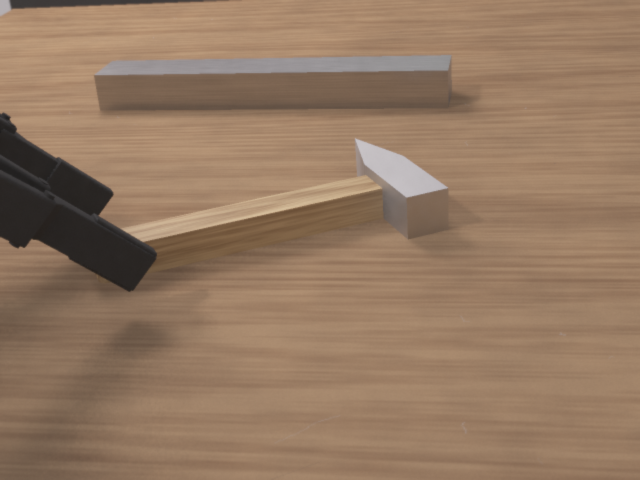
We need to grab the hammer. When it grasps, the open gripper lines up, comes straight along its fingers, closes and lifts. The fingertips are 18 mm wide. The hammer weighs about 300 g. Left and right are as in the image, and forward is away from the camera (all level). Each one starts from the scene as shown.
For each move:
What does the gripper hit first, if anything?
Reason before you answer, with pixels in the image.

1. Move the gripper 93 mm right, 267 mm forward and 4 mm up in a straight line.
Path of the gripper's tip: (119, 236) to (317, 59)
Height above the table: 19 mm to 23 mm
After 37 mm, a finger hits the hammer at (172, 235).
Answer: The hammer

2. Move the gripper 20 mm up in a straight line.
Path of the gripper's tip: (119, 236) to (112, 197)
Height above the table: 19 mm to 39 mm
Nothing is in the way.
Answer: Nothing
